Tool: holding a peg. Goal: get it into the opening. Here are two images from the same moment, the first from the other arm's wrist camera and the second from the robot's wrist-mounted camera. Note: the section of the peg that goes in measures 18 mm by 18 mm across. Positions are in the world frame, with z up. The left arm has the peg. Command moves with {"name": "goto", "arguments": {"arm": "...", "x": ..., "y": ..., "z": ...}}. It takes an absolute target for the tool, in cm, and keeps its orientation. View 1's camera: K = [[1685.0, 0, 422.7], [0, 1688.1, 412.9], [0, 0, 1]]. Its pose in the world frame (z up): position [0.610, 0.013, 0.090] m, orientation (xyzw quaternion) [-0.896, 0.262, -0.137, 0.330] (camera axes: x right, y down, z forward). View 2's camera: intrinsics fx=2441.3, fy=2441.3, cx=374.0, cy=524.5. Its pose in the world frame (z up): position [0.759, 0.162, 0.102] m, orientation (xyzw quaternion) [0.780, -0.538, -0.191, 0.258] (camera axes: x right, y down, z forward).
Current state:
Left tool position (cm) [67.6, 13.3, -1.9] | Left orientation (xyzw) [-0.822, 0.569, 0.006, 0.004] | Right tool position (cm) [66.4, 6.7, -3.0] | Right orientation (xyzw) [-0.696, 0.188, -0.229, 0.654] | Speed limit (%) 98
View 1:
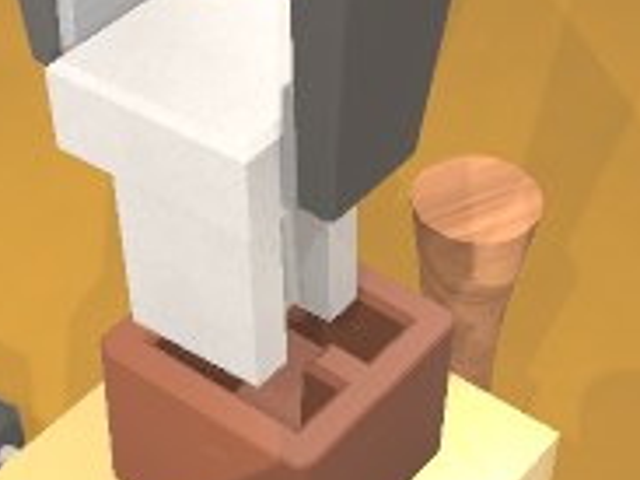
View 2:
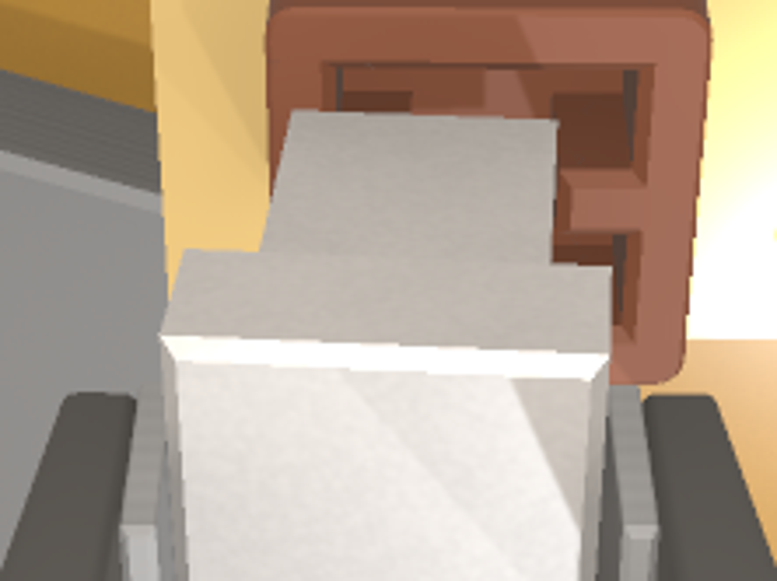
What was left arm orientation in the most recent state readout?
[-0.822, 0.569, 0.006, 0.004]
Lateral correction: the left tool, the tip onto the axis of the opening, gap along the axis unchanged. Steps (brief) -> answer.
Now at [67.6, 13.3, -1.9]
Move by [0.2, -0.4, 0.0]
x: 67.6 + 0.2 = 67.8
y: 13.3 - 0.4 = 12.9
z: -1.9 + 0.0 = -1.9
=> {"name": "goto", "arguments": {"arm": "left", "x": 67.8, "y": 12.9, "z": -1.9}}
